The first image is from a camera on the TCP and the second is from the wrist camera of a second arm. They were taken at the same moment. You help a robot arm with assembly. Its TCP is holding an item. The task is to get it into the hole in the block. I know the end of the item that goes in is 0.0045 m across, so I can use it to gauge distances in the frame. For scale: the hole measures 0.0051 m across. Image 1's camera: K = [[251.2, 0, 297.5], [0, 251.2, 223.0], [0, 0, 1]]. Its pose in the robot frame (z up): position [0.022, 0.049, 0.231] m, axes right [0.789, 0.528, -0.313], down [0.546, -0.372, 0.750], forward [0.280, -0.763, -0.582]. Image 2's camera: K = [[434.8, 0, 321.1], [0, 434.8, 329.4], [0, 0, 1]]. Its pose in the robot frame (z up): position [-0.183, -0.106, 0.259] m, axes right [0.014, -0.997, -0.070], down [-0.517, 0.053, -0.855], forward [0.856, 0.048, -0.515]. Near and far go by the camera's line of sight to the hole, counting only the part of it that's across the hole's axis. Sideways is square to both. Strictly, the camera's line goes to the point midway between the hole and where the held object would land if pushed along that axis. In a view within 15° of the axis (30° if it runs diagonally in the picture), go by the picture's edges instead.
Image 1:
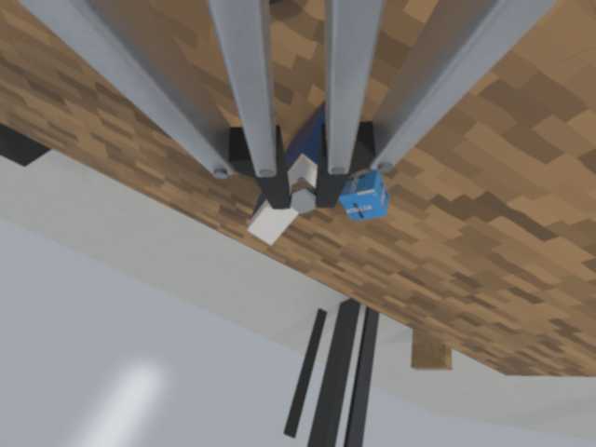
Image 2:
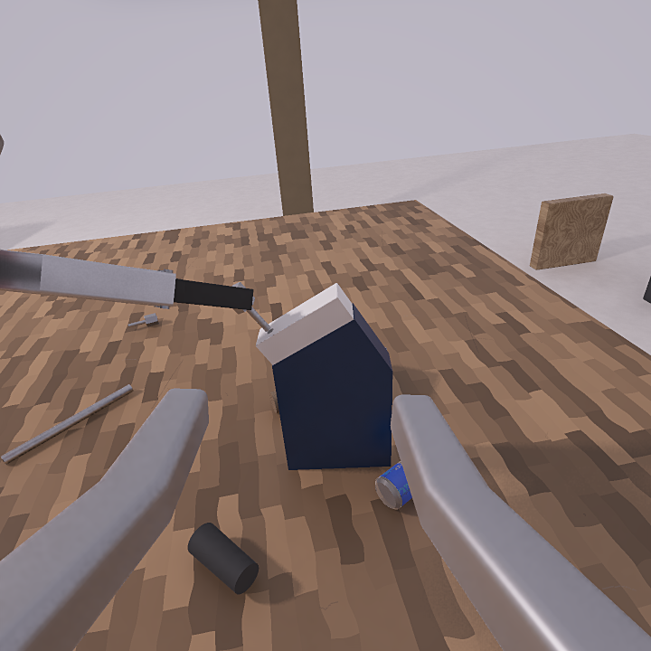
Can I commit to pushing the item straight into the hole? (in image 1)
Yes. It's lined up and straight, so slide it straight in.
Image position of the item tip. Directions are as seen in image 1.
(301, 181)
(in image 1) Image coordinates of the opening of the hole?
(301, 181)
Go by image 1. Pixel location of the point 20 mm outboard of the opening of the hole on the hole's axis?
(301, 192)
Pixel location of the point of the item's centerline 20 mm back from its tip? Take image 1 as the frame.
(302, 192)
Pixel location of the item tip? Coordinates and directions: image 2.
(268, 329)
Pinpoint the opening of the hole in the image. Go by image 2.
(270, 331)
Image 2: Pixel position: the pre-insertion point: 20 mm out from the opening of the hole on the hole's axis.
(250, 308)
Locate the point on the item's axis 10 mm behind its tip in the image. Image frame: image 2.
(257, 318)
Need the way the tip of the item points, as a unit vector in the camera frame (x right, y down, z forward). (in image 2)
[0.60, 0.69, 0.41]
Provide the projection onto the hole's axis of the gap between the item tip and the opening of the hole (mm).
1.8
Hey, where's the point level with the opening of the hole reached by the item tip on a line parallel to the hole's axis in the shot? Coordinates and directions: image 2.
(270, 331)
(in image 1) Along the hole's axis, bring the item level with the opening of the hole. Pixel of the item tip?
(301, 180)
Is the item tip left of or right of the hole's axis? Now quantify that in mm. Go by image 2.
0.2 mm left
